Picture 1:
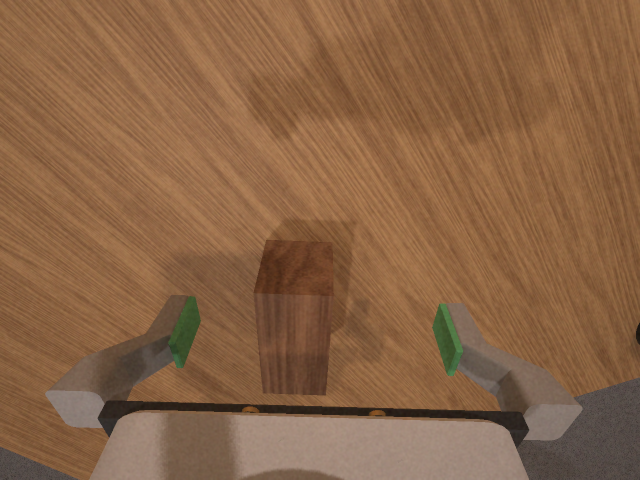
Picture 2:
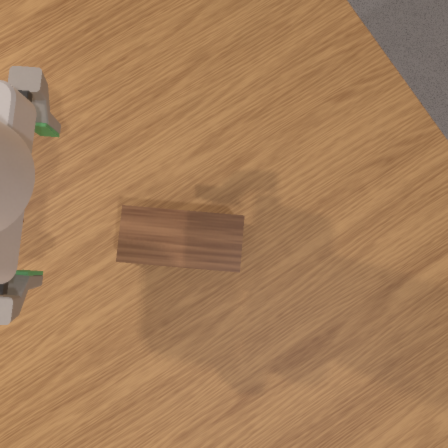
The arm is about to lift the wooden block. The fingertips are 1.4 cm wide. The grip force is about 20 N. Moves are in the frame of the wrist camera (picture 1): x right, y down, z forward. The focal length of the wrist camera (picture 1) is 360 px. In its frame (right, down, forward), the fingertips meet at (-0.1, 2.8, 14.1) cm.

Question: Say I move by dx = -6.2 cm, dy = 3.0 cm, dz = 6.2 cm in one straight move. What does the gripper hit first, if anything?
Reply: Nothing
